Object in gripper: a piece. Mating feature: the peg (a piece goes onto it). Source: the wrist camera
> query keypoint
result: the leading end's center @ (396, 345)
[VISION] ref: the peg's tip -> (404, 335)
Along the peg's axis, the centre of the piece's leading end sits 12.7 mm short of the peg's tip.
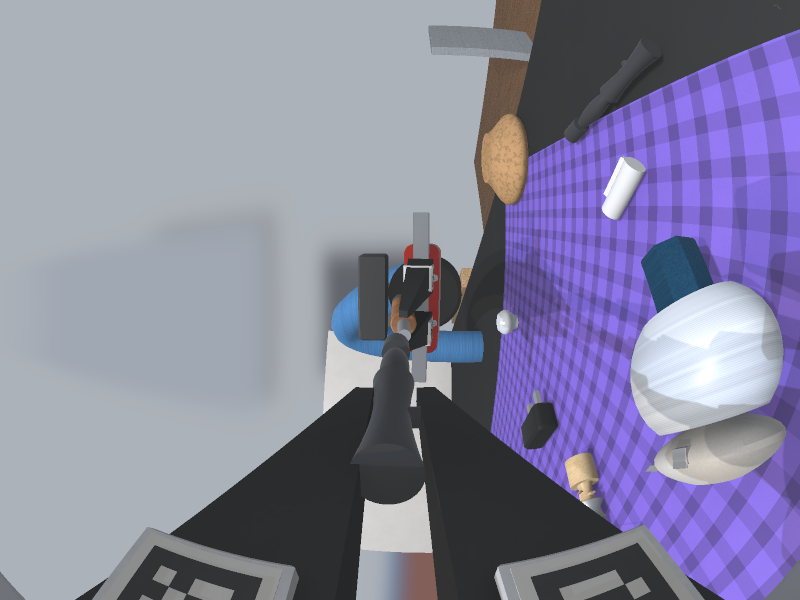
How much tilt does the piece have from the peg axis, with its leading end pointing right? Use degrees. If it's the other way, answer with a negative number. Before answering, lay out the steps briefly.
Leading end at (396, 345)
50 mm back along its center line: (393, 379)
If it were straight, that would be at (396, 399)
The difference has a component of 1.4 px left
At about 3.42 px/mm, that's 1.4 / 3.42 = 0.4 mm
Its rear end leans asin(0.4 / 50) = 0° that way
Final answer: 0
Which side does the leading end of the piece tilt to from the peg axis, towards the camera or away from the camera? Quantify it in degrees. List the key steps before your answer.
If it were straight, the piece would be seen about 19° from end-on
It's seen about 12° from end-on
Its rear end leans 19 - 12 = 7° towards the camera, so its leading end points away from the camera
Final answer: 7 degrees away
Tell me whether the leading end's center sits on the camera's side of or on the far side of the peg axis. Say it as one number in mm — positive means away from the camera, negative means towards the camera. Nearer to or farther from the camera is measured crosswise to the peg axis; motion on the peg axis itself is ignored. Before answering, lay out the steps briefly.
Leading end at (396, 345), peg at (404, 335)
Gap along the axis ≈ 12.7 mm
Pushed straight on, it lands at (396, 336)
Its miss has a component of 0.3 px away from the camera
Scale that way ≈ 1.99 px/mm
Offset = 0.3 / 1.99 = 0.2 mm
Final answer: 0.2
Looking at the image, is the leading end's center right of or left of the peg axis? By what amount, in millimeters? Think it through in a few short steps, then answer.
Leading end at (396, 345), peg at (404, 335)
Gap along the axis ≈ 12.7 mm
Pushed straight on, it lands at (396, 336)
Its miss has a component of 7.9 px left
Scale that way ≈ 2.09 px/mm
Offset = 7.9 / 2.09 = 3.8 mm
Final answer: 3.8 mm left
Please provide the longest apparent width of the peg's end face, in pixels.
13
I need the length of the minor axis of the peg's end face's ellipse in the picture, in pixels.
13
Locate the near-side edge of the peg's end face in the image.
(404, 329)
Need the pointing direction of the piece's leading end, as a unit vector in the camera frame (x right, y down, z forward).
[0.00, -0.06, 1.00]
